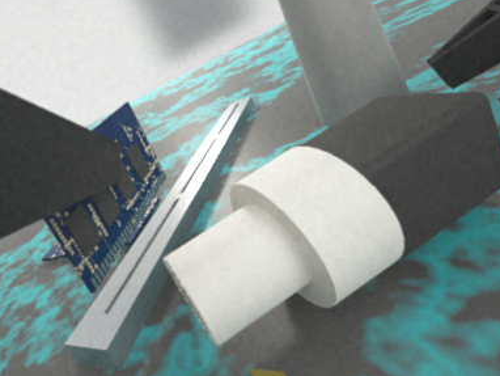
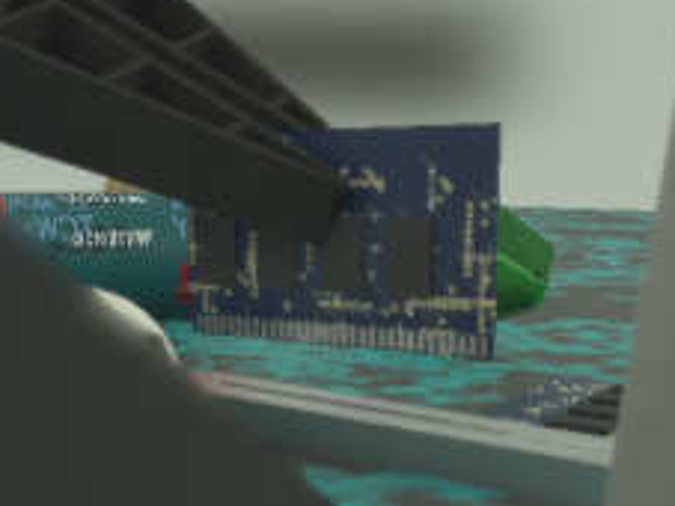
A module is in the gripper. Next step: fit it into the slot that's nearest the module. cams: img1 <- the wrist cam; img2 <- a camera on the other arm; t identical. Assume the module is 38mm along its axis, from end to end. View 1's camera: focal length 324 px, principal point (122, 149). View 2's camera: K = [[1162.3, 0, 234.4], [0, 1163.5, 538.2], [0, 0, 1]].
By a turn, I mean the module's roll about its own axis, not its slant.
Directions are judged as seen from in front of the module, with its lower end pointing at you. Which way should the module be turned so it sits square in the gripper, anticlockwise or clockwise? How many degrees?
1° clockwise
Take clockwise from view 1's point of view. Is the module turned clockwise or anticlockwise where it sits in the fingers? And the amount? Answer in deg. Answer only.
1° clockwise
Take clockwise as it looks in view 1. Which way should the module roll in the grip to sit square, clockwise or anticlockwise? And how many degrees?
1° anticlockwise
